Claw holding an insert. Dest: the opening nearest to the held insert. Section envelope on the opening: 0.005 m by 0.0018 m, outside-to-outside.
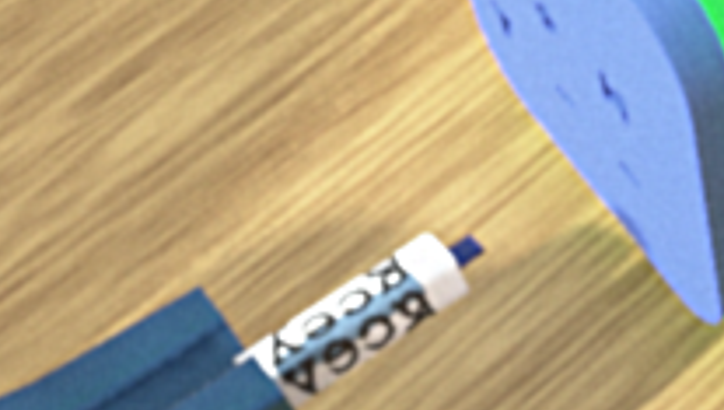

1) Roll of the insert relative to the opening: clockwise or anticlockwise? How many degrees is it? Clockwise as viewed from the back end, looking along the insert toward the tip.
Unclear from this view: somewhere between 2.0° anticlockwise and 49.0° anticlockwise. A closer look or another angle would help.

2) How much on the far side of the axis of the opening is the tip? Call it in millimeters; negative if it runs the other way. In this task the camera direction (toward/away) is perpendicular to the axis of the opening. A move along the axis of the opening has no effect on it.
1.9

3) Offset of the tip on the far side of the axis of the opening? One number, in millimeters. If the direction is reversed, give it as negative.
1.9

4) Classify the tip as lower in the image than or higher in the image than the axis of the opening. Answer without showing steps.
Higher

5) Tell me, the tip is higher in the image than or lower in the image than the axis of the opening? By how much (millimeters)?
Higher, 2.4 mm

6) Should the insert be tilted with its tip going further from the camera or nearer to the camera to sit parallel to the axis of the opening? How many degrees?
Nearer, 1.9°
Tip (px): [477, 243]
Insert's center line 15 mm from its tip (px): [379, 308]
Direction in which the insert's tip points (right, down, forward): [0.78, -0.55, 0.28]
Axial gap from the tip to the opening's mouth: 21.4 mm
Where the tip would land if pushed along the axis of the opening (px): [617, 160]
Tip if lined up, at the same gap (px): [489, 258]
